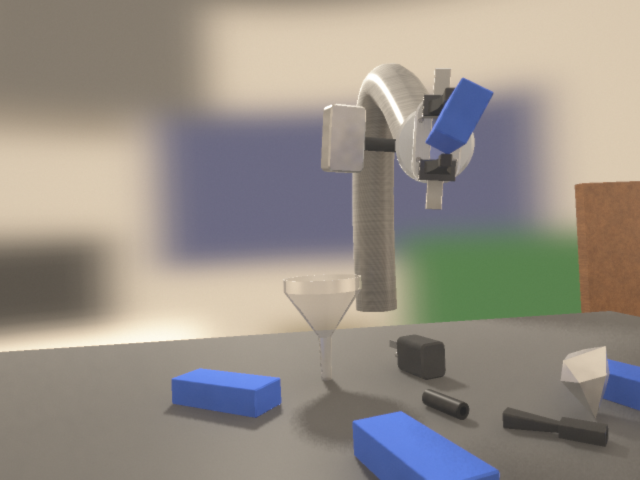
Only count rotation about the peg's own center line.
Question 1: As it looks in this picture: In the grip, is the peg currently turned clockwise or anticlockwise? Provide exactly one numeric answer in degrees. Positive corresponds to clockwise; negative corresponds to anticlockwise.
25

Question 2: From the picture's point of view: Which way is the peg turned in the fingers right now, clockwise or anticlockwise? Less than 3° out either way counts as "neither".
clockwise
